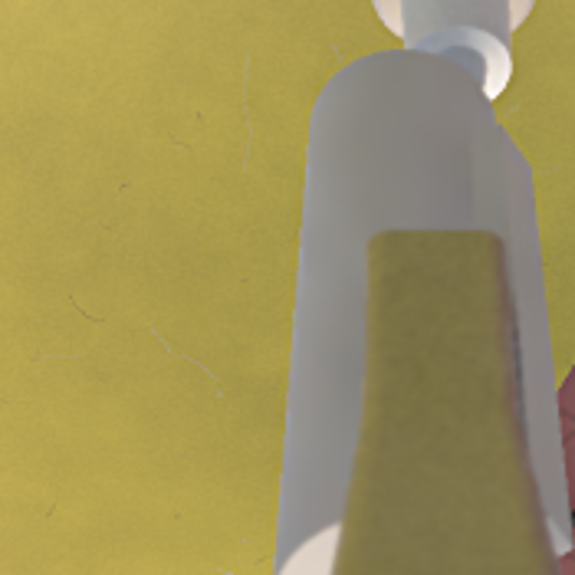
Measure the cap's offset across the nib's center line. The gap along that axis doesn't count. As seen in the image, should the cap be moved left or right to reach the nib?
Right
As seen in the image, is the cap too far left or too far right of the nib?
Too far left
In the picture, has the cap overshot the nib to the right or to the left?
It has overshot to the left.
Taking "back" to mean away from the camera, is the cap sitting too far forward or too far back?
too far forward
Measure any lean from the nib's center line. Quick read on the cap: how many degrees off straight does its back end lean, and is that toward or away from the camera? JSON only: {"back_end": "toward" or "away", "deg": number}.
{"back_end": "toward", "deg": 10}
